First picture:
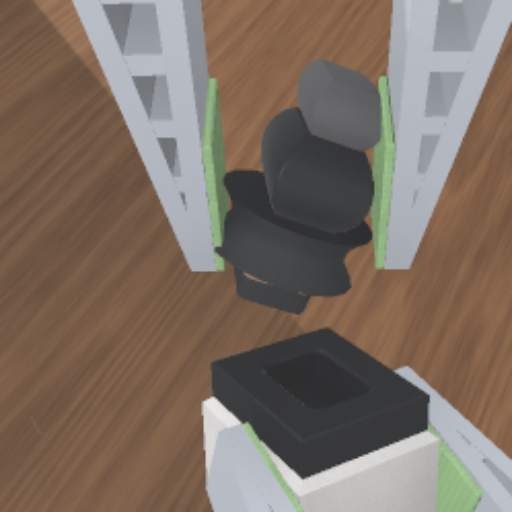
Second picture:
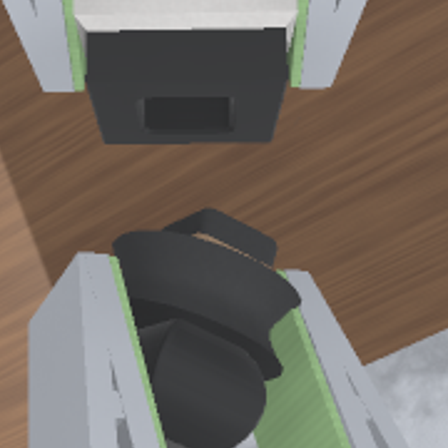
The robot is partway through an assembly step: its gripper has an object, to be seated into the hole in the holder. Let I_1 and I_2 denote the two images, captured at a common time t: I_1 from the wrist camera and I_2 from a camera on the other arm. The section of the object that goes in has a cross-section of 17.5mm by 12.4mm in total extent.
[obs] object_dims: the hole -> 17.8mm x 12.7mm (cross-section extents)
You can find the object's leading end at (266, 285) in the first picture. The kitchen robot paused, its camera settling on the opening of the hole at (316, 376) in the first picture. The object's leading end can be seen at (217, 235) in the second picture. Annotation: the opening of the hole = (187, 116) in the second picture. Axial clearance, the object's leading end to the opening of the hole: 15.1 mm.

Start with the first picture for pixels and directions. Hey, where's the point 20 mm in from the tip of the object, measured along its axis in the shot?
(306, 185)
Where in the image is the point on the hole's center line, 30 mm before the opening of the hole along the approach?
(315, 218)
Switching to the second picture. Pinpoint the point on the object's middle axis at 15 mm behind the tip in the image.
(186, 333)
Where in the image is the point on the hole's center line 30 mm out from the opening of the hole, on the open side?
(191, 336)
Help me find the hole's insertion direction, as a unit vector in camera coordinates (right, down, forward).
[-0.01, -0.94, 0.35]
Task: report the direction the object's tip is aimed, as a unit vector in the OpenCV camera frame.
[0.32, -0.81, 0.49]
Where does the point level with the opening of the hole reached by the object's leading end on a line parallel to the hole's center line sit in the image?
(215, 134)
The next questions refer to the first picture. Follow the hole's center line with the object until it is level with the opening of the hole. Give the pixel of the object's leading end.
(268, 360)
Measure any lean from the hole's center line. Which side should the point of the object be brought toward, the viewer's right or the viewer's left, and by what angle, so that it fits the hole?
The viewer's right, 22°
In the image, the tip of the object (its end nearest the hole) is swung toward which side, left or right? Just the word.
left
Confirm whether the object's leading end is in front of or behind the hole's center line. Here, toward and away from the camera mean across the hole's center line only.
Behind
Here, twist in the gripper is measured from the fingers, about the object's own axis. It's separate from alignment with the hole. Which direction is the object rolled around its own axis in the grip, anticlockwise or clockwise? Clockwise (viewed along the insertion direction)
Anticlockwise
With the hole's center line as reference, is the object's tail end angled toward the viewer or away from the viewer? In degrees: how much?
1° away
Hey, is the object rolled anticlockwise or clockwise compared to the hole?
Clockwise
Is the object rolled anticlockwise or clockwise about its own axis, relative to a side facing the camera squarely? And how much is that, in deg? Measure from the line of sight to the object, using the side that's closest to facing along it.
14° anticlockwise
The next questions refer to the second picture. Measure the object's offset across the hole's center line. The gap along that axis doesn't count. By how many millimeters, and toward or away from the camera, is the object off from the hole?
10 mm away from the camera.
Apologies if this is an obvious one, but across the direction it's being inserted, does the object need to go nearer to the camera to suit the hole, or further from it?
nearer
